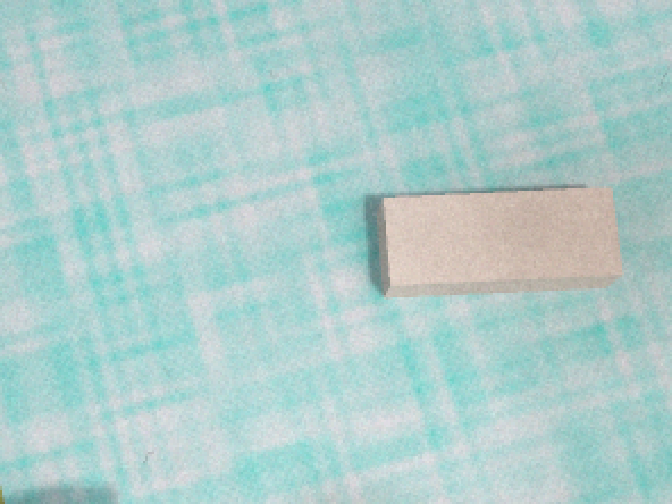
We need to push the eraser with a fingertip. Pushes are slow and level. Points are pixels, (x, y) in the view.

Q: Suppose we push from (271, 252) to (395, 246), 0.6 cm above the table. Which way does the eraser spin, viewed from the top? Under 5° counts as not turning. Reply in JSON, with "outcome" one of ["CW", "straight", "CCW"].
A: {"outcome": "straight"}
